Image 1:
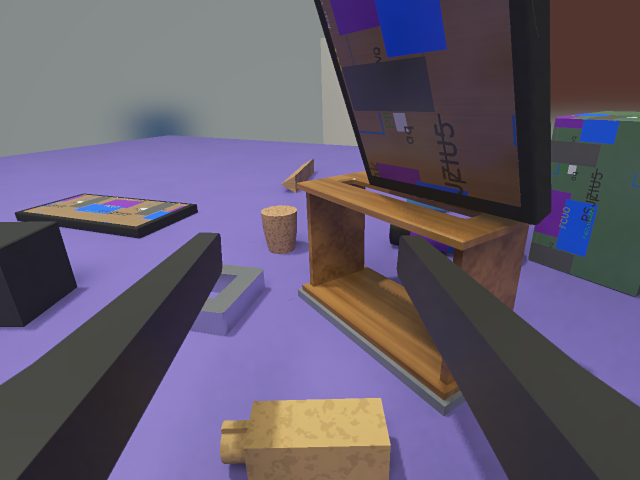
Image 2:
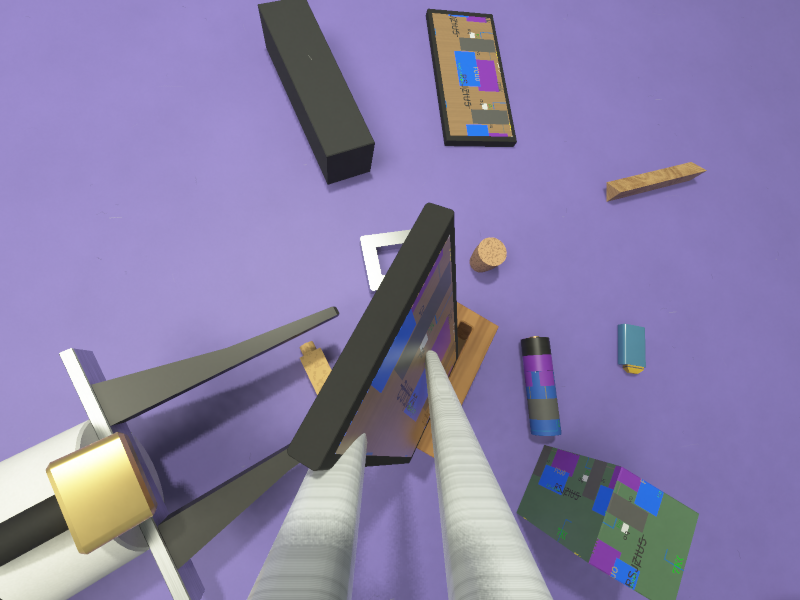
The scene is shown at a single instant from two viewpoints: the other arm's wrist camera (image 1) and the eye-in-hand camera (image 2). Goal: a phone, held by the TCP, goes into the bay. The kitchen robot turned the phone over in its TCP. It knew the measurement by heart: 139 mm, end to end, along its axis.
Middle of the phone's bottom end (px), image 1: (442, 195)
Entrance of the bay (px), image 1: (398, 194)
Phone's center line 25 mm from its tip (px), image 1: (429, 123)
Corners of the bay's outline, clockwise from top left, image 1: (337, 180), (353, 177), (483, 212), (465, 218)
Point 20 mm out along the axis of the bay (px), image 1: (400, 139)
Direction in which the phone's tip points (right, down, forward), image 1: [0.33, 0.78, 0.52]
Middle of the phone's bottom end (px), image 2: (428, 404)
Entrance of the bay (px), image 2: (443, 372)
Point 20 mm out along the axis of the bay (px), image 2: (454, 370)
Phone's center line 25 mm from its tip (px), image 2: (424, 397)
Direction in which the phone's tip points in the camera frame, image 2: [0.15, 0.39, 0.91]
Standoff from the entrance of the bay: 3.9 mm
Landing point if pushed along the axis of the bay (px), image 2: (427, 404)
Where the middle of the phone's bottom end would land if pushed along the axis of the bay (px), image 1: (441, 206)

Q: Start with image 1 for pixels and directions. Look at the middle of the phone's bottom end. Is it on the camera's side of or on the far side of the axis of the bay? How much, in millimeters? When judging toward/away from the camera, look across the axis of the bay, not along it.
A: 14.2 mm to the camera's side

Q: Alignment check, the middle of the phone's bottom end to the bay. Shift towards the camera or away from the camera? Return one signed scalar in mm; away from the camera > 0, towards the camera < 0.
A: 14.2

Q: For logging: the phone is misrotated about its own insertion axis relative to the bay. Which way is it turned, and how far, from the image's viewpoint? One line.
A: counterclockwise 2 degrees

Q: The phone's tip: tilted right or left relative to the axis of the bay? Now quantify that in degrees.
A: 14 degrees right

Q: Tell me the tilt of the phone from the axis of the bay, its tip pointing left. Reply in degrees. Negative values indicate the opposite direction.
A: -14

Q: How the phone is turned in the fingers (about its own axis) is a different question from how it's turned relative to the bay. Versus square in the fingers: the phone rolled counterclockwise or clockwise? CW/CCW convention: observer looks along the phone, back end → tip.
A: Clockwise

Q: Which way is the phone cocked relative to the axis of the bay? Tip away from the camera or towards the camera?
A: Away

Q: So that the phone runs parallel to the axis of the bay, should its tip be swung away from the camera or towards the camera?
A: Towards
